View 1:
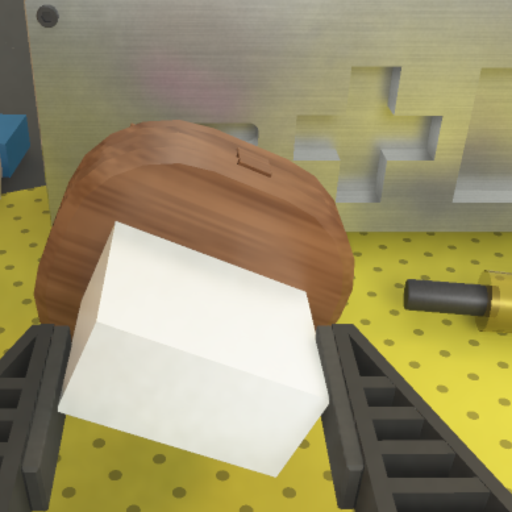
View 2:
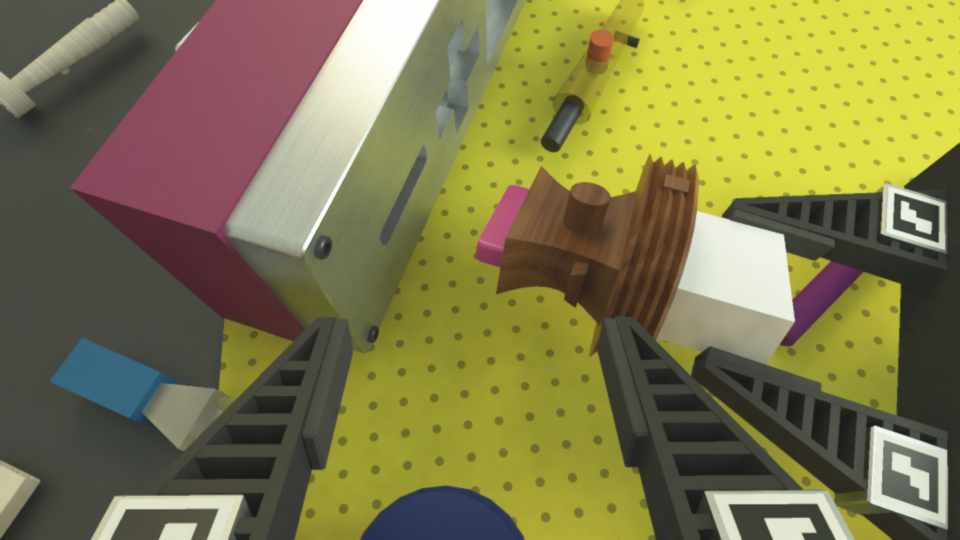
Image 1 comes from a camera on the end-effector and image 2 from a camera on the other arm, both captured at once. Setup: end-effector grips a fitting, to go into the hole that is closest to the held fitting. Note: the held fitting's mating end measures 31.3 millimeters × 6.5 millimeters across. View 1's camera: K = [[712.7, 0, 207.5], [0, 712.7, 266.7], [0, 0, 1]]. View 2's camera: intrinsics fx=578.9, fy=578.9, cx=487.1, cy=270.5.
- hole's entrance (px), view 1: [195, 137]
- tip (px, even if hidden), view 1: [193, 177]
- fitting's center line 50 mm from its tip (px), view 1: [193, 303]
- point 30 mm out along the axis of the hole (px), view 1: [195, 188]
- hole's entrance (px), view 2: [404, 195]
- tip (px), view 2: [493, 219]
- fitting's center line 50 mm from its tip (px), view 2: [675, 271]
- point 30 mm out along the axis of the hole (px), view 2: [505, 223]
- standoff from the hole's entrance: 2.66 cm
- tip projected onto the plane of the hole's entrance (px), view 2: [403, 194]
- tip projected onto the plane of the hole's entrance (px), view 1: [193, 133]
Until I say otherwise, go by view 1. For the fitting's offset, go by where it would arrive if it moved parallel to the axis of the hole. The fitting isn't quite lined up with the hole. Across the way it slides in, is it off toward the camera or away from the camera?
toward
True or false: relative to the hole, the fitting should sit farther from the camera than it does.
True
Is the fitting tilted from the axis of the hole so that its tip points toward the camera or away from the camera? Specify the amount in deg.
0.0°
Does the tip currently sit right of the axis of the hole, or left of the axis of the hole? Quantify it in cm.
left, 0.05 cm
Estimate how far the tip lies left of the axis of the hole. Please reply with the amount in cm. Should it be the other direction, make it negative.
+0.05
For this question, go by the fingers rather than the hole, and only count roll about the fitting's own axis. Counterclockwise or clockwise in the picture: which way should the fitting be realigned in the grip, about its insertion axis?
counterclockwise
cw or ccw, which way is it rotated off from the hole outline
cw
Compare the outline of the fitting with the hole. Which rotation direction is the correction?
Counterclockwise
